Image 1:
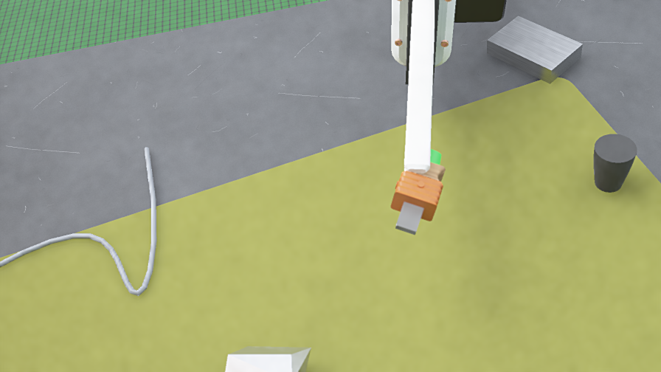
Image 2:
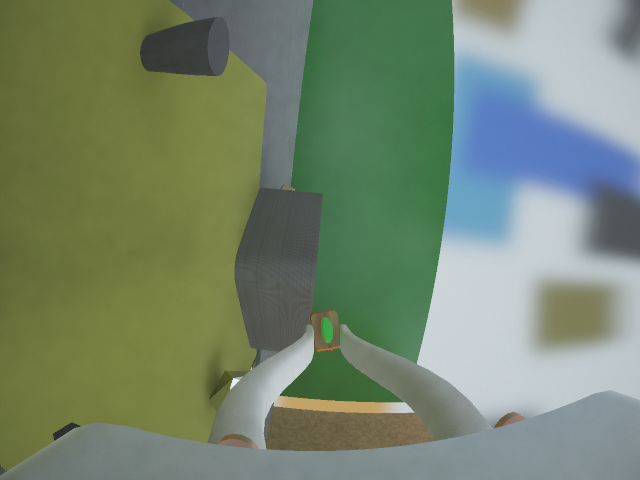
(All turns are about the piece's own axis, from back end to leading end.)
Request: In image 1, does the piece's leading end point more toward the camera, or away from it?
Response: Toward
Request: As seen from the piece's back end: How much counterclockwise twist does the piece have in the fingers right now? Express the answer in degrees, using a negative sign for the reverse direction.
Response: 10
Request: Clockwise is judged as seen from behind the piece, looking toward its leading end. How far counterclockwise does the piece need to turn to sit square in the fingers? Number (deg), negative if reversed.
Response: -10
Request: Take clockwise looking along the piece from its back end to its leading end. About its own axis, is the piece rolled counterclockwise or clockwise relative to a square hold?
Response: Counterclockwise
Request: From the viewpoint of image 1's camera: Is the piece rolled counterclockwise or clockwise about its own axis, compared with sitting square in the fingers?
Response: Clockwise
